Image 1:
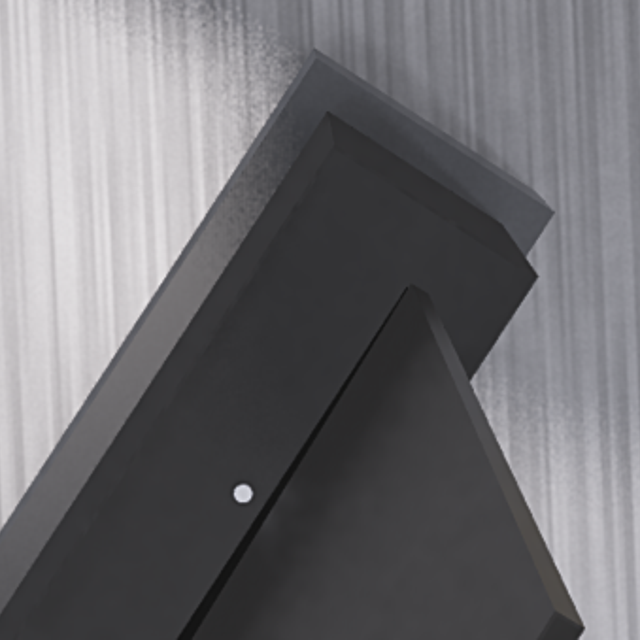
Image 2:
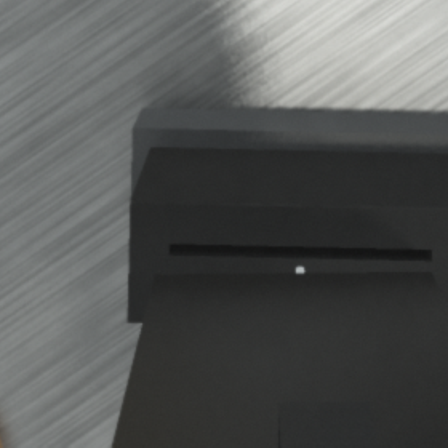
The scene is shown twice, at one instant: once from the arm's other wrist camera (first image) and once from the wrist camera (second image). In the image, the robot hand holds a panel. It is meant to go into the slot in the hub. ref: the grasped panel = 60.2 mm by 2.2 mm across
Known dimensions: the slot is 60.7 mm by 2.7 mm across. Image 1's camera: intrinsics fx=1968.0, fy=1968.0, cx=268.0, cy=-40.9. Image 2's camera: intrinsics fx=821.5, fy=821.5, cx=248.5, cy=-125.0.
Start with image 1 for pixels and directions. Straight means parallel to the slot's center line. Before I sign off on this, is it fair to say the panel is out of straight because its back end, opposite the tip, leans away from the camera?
Yes
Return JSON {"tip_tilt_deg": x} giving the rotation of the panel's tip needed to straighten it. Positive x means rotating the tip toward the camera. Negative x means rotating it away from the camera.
{"tip_tilt_deg": -2}
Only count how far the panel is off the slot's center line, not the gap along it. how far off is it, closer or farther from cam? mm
closer, 2.3 mm
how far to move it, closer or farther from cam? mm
farther, 2.3 mm
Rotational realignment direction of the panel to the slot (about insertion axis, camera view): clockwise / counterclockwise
clockwise
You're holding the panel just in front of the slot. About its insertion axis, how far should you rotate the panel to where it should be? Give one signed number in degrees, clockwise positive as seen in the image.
+2°
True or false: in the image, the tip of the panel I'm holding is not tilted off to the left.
False
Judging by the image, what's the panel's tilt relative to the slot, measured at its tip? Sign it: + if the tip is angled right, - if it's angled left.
-2°
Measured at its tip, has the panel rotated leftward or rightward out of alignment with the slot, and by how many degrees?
Leftward, 2°
